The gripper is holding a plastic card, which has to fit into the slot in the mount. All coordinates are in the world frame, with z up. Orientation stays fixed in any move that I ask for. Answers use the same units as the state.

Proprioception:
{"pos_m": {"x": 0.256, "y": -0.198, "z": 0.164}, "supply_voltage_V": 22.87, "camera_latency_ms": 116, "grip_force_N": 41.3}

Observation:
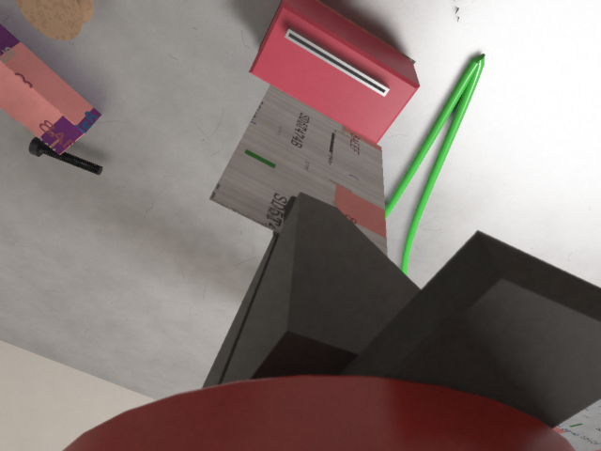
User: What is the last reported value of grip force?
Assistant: 41.3 N
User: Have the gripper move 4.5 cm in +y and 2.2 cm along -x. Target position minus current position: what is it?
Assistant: {"x": -0.022, "y": 0.045, "z": 0.000}
